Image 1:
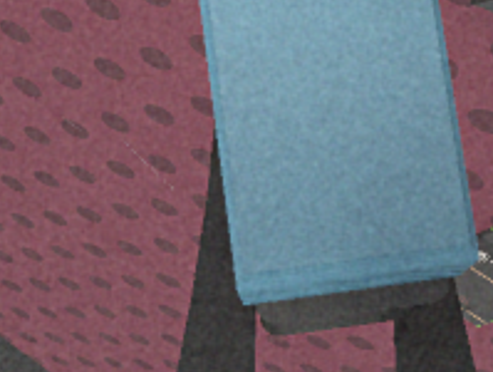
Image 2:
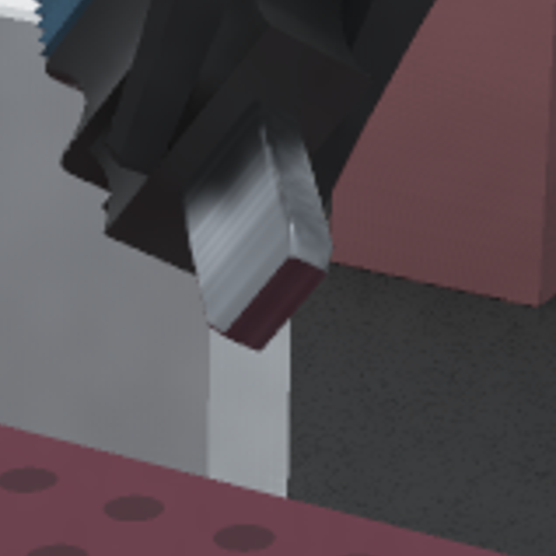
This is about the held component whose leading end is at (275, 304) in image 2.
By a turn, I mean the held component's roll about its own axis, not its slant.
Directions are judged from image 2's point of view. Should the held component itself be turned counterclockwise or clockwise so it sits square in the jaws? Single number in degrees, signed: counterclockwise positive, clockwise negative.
7

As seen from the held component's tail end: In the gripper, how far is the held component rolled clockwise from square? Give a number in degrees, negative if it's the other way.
-7

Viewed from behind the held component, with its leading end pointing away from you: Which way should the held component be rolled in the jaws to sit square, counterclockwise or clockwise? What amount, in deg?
Clockwise, 7 degrees
